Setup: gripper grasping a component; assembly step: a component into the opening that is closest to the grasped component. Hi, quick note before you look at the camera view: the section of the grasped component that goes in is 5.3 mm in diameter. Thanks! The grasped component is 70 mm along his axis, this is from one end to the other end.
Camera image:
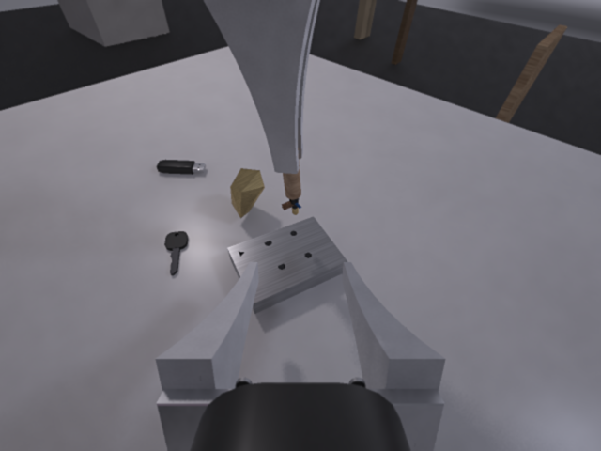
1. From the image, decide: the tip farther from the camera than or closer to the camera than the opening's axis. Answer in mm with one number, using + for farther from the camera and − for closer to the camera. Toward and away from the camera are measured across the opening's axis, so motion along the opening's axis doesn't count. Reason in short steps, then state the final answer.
Tip at (295, 213), opening at (293, 233)
Gap along the axis ≈ 29.0 mm
Pushed straight in, it lands at (294, 236)
Its miss has a component of 3.4 px closer to the camera
Scale that way ≈ 0.88 px/mm
Offset = 3.4 / 0.88 = 3.9 mm
Final answer: -3.9
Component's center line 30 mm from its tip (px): (292, 184)
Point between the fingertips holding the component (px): (289, 164)
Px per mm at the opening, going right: 1.1
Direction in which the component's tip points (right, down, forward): [0.06, 0.67, 0.74]
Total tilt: 6°
